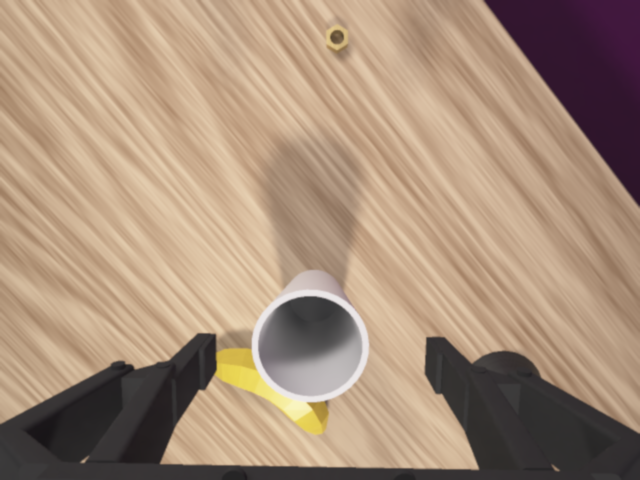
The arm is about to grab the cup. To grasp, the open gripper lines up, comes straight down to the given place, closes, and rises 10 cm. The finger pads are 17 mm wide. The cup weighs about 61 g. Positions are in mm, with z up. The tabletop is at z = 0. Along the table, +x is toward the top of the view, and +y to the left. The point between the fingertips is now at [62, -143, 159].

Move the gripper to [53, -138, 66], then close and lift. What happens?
It's held firmly, and lifts cleanly.
